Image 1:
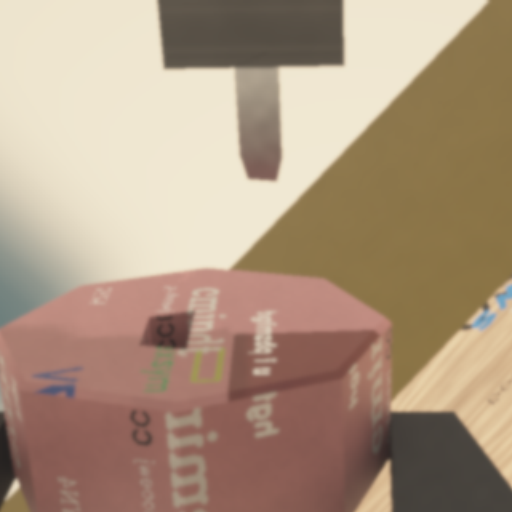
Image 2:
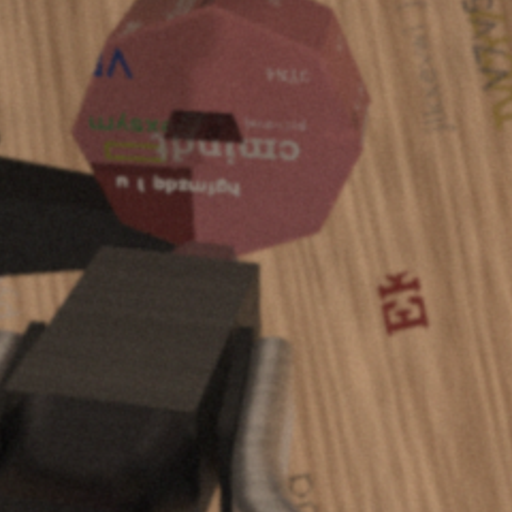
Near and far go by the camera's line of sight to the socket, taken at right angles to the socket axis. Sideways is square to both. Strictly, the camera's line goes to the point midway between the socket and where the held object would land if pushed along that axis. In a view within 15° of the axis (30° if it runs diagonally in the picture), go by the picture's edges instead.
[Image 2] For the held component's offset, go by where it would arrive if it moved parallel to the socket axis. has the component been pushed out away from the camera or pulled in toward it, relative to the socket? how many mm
pushed out away from the camera, 8.1 mm
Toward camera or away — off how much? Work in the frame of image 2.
8.1 mm away from the camera.
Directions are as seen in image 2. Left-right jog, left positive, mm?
7.2 mm
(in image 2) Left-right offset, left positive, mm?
-7.2 mm
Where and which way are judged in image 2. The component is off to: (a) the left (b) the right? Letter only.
b
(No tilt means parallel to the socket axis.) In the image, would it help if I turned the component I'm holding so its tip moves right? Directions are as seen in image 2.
No
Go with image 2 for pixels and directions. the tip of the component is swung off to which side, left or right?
right
